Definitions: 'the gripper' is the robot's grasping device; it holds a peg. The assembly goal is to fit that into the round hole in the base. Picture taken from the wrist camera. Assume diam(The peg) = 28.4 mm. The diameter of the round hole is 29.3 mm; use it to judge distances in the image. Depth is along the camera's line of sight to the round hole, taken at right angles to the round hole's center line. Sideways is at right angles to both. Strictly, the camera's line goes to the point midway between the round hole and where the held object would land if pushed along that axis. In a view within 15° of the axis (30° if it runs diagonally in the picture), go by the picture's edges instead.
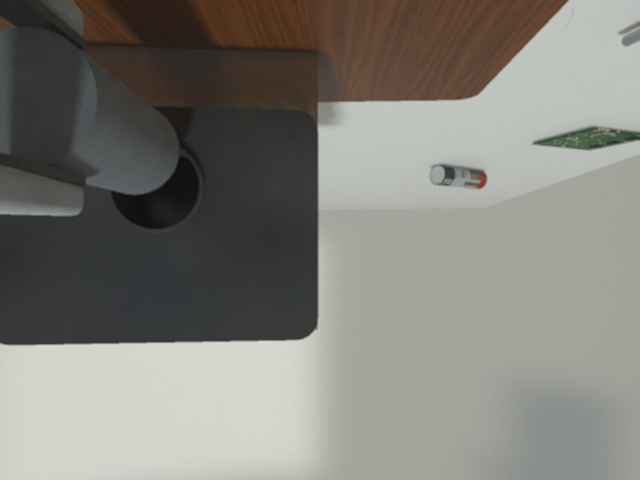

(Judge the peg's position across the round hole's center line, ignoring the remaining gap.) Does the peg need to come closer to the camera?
Yes.
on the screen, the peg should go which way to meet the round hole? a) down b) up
a
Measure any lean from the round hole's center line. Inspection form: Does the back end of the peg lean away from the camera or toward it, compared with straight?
The back end leans 4° away from the camera.
